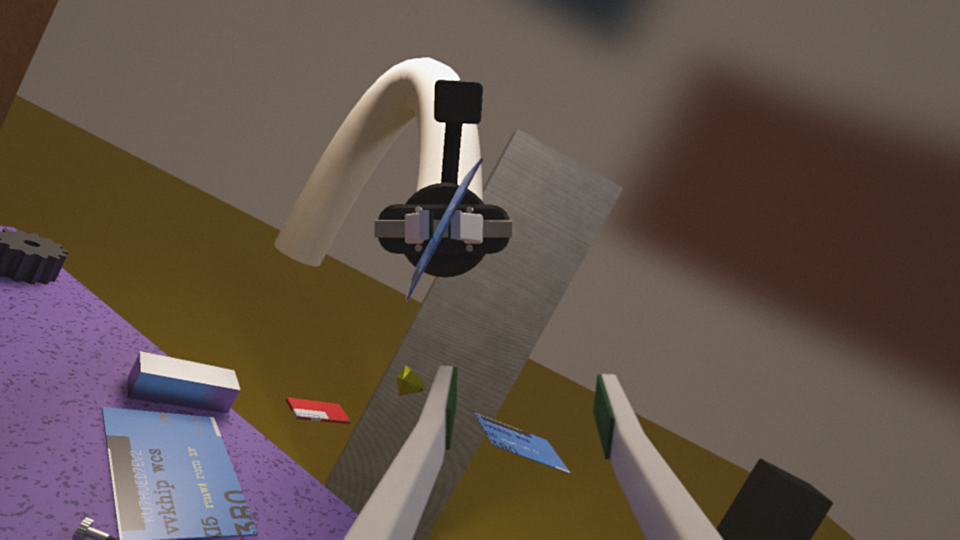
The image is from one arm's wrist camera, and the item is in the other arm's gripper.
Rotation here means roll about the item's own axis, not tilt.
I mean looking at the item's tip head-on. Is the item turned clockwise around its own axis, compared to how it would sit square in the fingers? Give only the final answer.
yes

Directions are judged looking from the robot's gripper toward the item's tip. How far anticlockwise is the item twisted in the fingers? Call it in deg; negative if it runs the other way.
28

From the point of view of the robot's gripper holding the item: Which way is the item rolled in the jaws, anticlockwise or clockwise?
anticlockwise

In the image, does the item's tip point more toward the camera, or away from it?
toward

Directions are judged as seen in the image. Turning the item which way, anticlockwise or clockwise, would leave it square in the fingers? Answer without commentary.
anticlockwise
